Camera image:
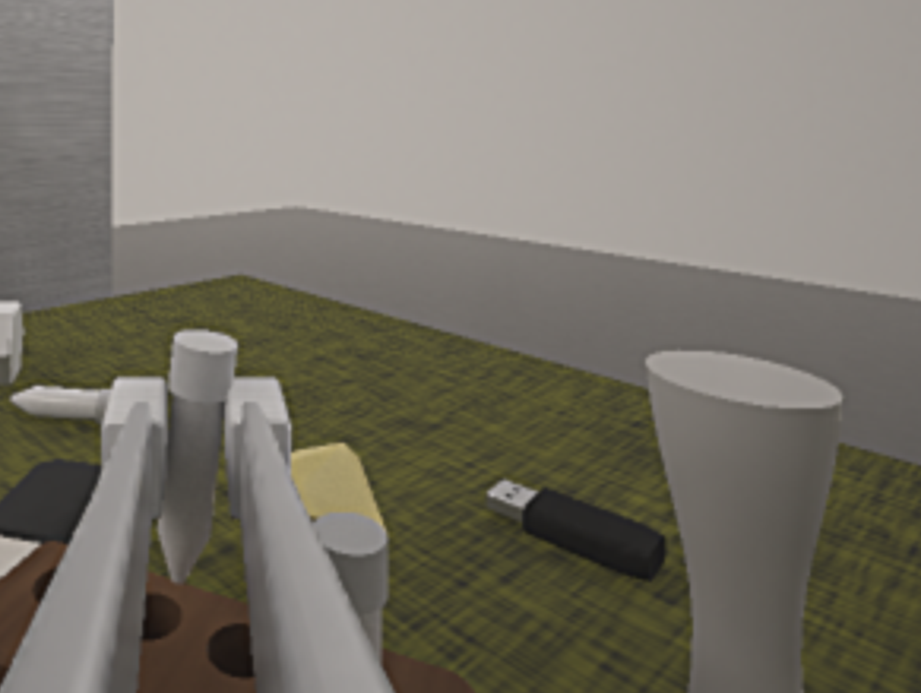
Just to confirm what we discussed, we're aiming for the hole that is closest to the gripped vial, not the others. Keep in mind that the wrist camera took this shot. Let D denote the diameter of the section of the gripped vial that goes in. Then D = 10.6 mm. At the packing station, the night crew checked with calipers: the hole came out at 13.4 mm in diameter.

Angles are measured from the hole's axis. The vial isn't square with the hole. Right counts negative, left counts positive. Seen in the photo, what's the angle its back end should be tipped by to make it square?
7°
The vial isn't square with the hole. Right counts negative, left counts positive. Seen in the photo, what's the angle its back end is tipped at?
-7°
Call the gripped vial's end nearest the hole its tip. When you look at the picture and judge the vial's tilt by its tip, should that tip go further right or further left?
The tip should go further right.
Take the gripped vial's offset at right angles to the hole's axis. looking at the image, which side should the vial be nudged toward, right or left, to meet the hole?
left
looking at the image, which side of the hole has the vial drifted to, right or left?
right
